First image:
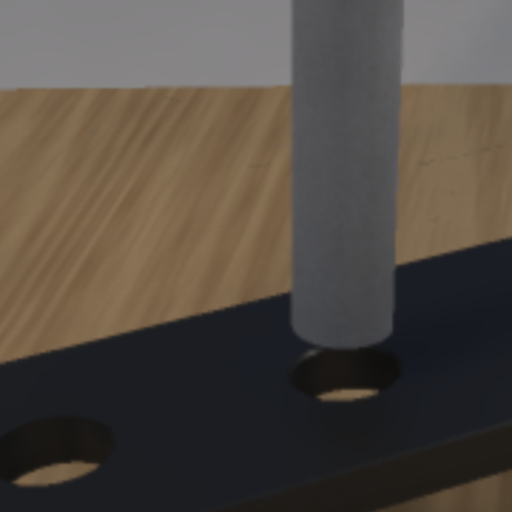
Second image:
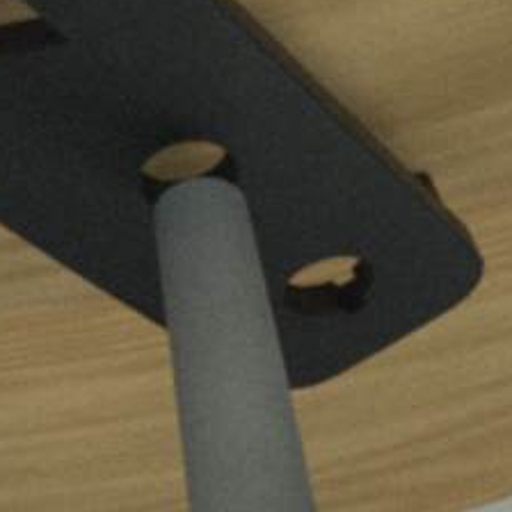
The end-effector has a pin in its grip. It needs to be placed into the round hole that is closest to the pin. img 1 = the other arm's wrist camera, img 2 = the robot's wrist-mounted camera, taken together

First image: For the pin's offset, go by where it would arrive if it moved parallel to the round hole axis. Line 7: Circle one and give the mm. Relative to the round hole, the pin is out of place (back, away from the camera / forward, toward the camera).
Forward, toward the camera, 1 mm

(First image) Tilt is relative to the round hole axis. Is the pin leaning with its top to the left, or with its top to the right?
Top to the right

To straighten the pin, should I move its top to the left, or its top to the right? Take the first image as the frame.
Top to the left

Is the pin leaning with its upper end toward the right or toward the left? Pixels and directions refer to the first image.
Its upper end is leaning toward the right.
